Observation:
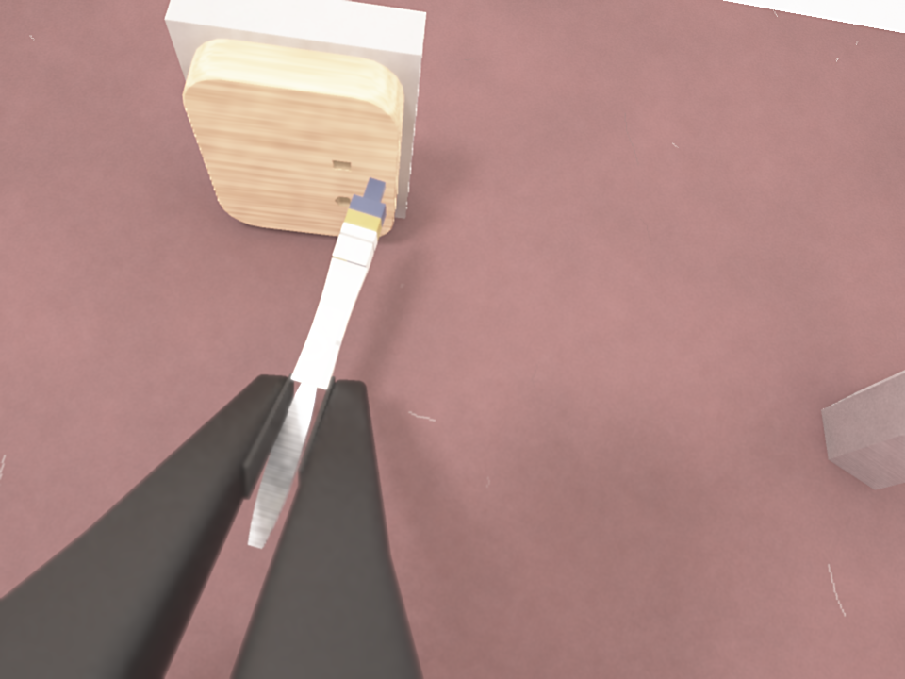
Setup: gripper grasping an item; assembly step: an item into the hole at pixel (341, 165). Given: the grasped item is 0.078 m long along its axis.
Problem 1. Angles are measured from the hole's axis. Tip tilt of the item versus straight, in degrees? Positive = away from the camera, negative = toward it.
-14°
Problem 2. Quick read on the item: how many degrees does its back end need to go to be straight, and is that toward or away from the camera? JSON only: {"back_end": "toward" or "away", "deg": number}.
{"back_end": "toward", "deg": 14}
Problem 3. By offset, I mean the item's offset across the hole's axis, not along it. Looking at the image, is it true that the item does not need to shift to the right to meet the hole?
Yes
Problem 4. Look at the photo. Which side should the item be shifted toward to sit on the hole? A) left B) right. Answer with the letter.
A
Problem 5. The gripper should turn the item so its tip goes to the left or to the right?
So the tip goes to the left.
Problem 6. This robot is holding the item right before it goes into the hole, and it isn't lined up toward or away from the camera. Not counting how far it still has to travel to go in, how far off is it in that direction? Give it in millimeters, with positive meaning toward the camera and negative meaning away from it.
+5.4 mm
